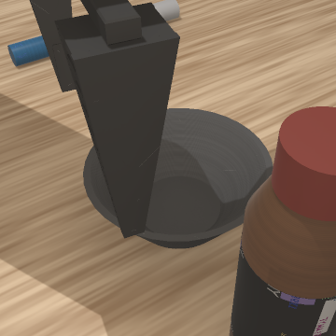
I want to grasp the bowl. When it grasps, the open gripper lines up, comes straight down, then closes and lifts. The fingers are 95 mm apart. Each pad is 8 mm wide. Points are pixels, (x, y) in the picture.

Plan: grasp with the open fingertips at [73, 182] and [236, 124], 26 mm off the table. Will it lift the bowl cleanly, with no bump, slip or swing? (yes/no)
yes
